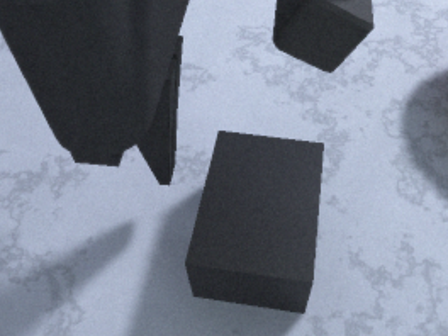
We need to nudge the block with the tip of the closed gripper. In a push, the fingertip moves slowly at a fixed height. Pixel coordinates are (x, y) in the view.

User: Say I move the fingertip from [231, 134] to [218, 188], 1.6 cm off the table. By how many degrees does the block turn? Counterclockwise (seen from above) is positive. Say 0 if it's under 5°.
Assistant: 20
